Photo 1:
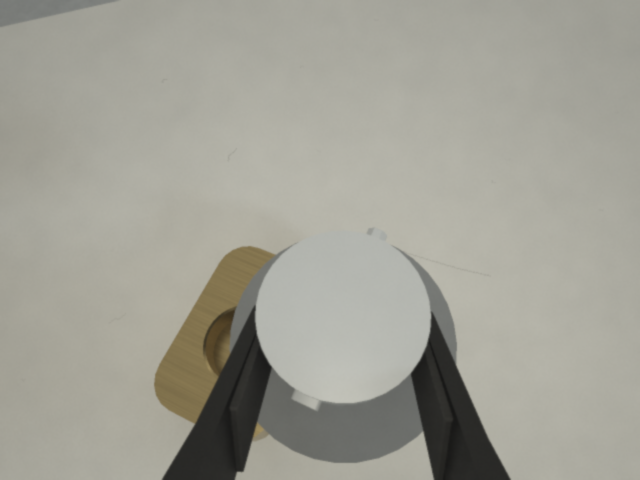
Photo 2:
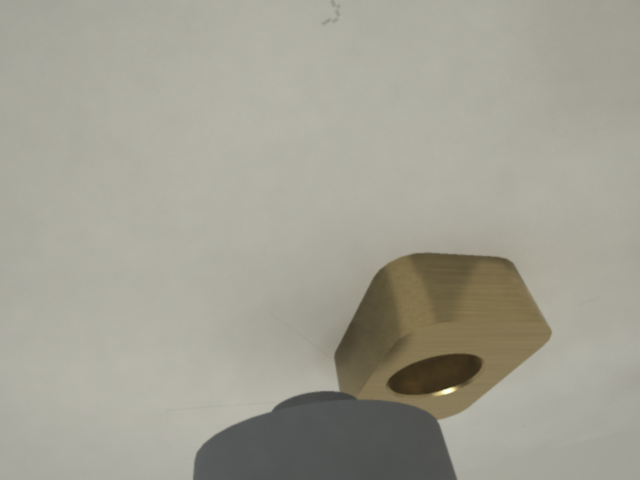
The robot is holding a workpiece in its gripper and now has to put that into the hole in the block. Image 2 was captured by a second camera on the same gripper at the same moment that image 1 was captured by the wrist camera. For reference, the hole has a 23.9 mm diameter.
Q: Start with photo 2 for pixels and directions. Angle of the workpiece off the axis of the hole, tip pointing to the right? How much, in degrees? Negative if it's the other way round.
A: 0

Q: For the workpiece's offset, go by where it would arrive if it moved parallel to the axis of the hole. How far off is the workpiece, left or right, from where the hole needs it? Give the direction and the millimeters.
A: 30.6 mm left

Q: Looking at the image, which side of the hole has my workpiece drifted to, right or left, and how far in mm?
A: Left, 30.6 mm

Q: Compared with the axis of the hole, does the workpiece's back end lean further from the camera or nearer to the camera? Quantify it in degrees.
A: nearer, 2°

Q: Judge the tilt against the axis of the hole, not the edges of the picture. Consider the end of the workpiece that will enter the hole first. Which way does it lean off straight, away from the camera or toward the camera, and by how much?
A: Away from the camera, 2°
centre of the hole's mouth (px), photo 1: (243, 343)
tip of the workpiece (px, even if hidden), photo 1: (341, 351)
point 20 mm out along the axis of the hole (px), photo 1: (227, 328)
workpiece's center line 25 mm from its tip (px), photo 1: (341, 335)
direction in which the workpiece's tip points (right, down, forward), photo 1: [0.05, 0.39, 0.92]
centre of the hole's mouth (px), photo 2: (435, 377)
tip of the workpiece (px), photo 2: (315, 411)
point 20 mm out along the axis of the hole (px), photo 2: (464, 465)
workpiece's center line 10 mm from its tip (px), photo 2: (320, 455)
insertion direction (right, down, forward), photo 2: [-0.13, -0.74, 0.66]
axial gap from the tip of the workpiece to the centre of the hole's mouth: 3.4 mm
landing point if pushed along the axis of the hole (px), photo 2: (313, 397)
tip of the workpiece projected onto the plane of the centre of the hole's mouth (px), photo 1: (341, 353)

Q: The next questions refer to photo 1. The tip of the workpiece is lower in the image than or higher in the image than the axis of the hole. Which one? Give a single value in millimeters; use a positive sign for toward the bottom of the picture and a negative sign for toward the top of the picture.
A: 3.2

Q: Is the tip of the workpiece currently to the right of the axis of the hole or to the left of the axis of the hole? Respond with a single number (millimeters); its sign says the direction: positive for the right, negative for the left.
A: 30.6

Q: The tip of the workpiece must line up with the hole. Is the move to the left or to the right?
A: left
